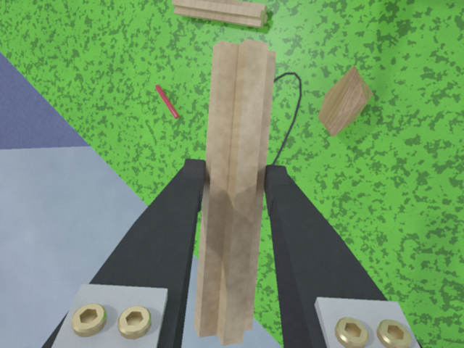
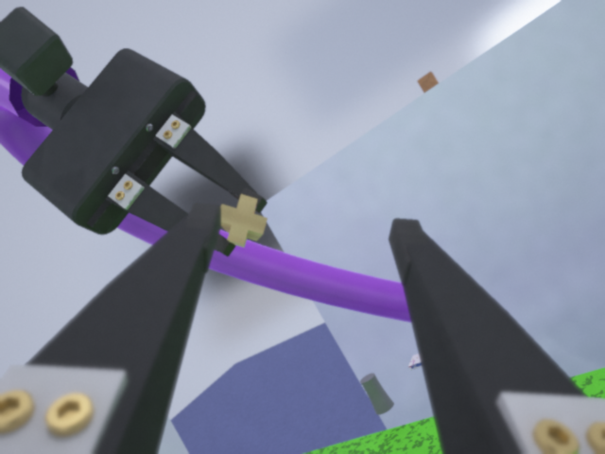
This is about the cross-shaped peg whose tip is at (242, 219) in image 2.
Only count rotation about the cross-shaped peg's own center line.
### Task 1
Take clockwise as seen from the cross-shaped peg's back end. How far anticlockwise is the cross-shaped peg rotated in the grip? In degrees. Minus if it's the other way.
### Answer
-19

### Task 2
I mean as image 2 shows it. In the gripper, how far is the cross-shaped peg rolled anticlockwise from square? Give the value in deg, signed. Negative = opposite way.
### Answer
+19
